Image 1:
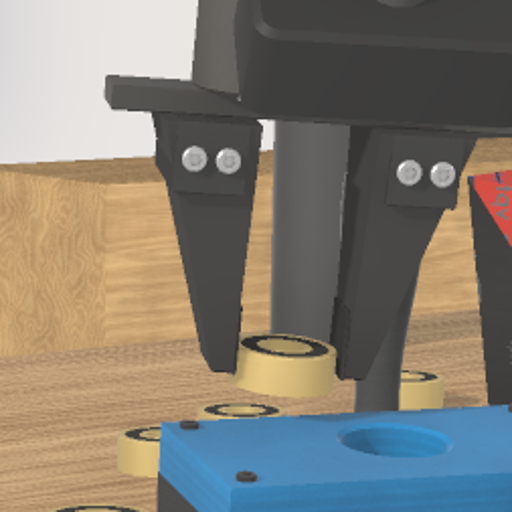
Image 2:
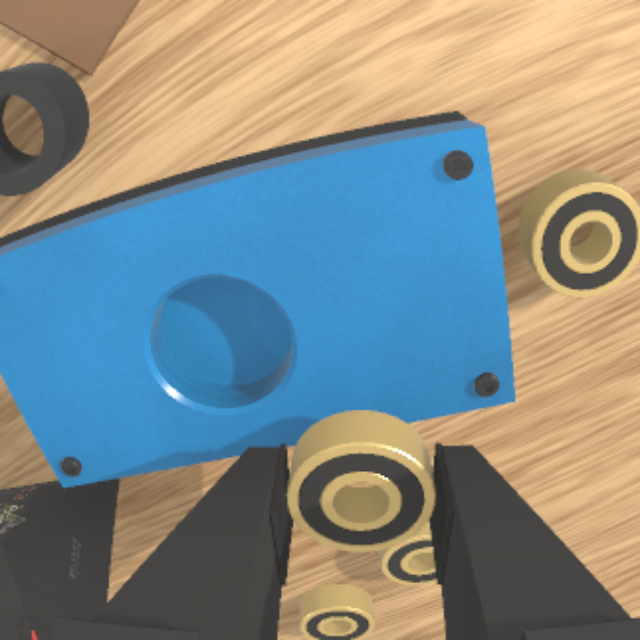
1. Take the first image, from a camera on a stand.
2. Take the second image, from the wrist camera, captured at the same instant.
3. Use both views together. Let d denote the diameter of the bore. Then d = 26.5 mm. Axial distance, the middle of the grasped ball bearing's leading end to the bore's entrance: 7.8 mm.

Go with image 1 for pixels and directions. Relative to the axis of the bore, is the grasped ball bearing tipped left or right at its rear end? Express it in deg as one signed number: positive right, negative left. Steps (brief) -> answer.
Leading end at (280, 383)
10 mm back along its center line: (284, 344)
If it were straight, that would be at (283, 344)
The difference has a component of 1.7 px right
At about 4.04 px/mm, that's 1.7 / 4.04 = 0.4 mm
Its rear end leans asin(0.4 / 10) = 2° that way, so its leading end points left
Answer: 2

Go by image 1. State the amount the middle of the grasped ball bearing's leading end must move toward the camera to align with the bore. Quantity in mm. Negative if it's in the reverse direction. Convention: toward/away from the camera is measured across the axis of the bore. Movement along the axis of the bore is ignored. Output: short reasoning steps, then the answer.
Image 1: leading end at (280, 383), bore at (394, 440)
Image 2: leading end at (361, 468), bore at (218, 349)
Let g be the gap along the axis, d the offset away from image 1's camera, and s the offset to the right in image 1
s ≈ -28.8 mm
In image 1 it looks 12.0 mm out along the axis: 0.96 g + 0.29 d + 0.01 s = 12.0
In image 2 it looks 12.0 mm out along the axis: 0.48 g + 0.86 d + 0.2 s = 12.0
Solving: g = 7.9 mm, d = 16.2 mm
Answer: 16.2
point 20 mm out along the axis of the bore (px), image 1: (401, 360)
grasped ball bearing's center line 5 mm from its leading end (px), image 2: (361, 485)
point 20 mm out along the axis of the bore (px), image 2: (198, 409)
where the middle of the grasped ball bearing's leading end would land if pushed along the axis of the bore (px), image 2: (359, 443)
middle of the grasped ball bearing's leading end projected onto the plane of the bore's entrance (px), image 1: (278, 413)

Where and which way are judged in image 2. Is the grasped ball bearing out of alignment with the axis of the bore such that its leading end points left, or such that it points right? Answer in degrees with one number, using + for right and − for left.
2

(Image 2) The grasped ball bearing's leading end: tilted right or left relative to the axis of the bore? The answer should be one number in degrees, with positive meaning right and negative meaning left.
2

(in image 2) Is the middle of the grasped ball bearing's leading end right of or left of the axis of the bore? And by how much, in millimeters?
right, 28.0 mm

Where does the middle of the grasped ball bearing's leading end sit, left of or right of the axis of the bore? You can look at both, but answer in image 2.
right
